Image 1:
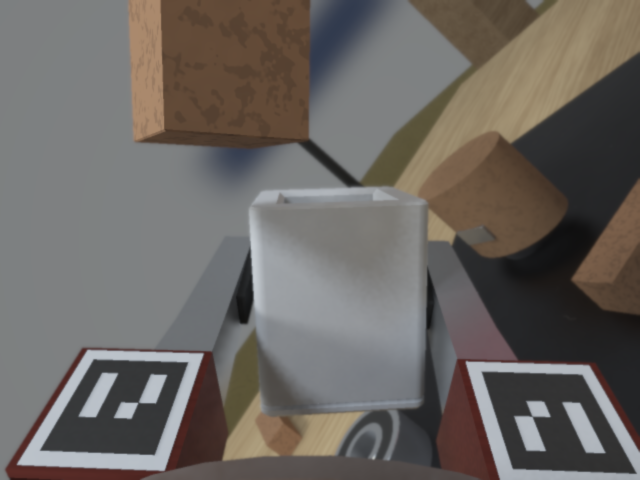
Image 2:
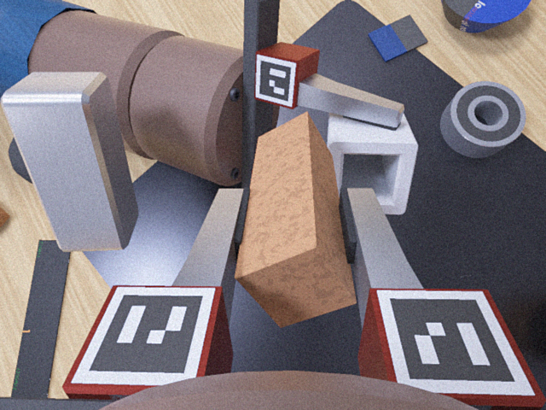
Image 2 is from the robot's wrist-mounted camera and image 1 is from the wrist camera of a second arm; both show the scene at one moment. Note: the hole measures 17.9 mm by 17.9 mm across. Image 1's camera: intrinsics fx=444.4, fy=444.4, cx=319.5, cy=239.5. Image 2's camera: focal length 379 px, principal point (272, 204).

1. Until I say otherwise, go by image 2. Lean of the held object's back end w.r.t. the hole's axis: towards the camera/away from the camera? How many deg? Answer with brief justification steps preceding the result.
If it were straight, the held object would be seen about 25° from end-on
It's seen about 28° from end-on
Its back end leans 28 - 25 = 3° away from the camera, so its leading end points towards the camera
=> Away, 3 degrees
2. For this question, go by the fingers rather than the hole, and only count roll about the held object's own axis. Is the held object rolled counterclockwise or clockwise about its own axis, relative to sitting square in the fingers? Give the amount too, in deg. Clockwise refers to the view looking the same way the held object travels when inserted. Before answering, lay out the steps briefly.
Across its leading end, its midline runs from (272, 158) to (320, 134)
Square in the fingers, that would run from (268, 146) to (323, 146)
So it's rolled about 29° counterclockwise
=> Counterclockwise, 29 degrees
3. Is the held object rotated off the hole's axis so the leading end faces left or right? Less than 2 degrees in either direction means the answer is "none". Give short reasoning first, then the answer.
Leading end at (295, 146)
50 mm back along its center line: (296, 266)
If it were straight, that would be at (276, 256)
The difference has a component of 18.5 px right
At about 5.09 px/mm, that's 18.5 / 5.09 = 3.6 mm
Its back end leans asin(3.6 / 50) = 4° that way, so its leading end points left
=> Left
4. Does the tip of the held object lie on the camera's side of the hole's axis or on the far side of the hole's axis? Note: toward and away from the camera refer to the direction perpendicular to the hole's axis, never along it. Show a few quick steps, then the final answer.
Image 2: leading end at (295, 146), hole at (368, 179)
Image 1: leading end at (217, 141), hole at (332, 195)
Let g be the gap along the axis, d the offset away from image 2's camera, and s the offset to the right in image 2
s ≈ -22.8 mm
In image 2 it looks -13.7 mm out along the axis: 0.51 g + 0.85 d + 0.15 s = -13.7
In image 1 it looks 6.9 mm out along the axis: 0.99 g + 0.02 d + 0.11 s = 6.9
Solving: g = 9.9 mm, d = -18.0 mm
=> Camera's side
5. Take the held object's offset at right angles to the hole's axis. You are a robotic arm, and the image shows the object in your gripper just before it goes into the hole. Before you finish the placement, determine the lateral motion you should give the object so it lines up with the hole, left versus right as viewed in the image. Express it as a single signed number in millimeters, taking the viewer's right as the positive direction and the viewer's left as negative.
+22.8 mm
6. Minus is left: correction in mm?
22.8 mm
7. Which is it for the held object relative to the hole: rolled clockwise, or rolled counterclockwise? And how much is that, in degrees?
Counterclockwise, 29 degrees
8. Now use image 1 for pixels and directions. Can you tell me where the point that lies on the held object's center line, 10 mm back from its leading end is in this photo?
(215, 57)
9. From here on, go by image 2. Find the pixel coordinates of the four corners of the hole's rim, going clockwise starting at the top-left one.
(344, 155), (400, 156), (392, 202), (340, 200)
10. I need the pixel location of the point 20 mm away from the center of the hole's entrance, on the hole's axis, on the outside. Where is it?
(374, 213)
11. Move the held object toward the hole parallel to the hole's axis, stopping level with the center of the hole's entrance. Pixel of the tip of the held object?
(298, 133)
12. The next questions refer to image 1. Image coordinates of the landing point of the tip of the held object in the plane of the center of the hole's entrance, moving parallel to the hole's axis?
(222, 219)
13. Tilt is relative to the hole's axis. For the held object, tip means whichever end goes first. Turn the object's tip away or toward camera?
away
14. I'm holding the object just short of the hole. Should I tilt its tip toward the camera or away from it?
Away from the camera.
